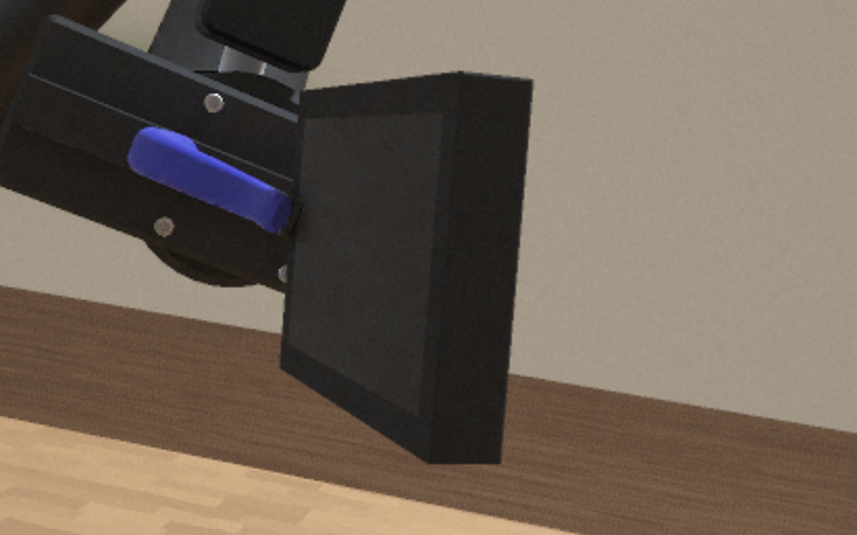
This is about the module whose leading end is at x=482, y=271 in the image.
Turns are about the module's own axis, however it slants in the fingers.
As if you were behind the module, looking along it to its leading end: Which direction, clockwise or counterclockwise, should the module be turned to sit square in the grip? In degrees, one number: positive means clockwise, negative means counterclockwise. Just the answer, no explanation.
-17
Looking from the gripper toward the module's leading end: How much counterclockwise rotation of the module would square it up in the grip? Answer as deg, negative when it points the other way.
17
